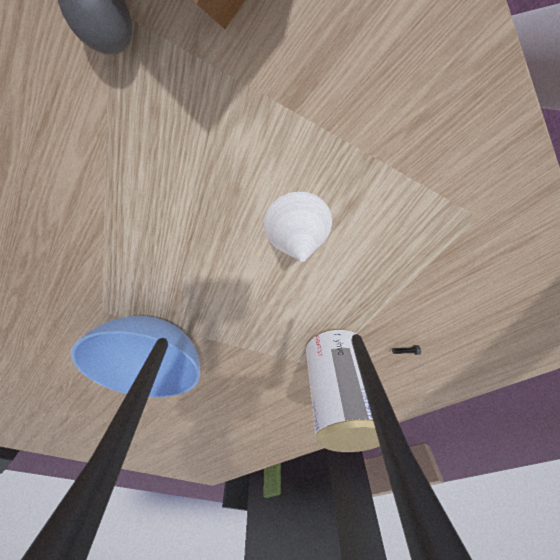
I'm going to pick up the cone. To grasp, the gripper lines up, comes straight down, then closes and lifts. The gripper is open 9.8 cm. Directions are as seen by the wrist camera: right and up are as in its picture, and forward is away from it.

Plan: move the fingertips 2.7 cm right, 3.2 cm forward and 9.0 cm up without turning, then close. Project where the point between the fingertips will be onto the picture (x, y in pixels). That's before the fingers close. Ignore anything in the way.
(304, 192)

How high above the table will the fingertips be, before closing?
3.2 cm

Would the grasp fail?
Yes

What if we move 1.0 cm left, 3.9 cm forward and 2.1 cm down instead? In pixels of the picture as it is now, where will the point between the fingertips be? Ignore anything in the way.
(249, 356)

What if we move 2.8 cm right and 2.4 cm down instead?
(312, 384)

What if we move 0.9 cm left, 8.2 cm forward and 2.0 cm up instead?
(257, 293)

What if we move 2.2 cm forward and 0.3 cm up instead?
(263, 326)
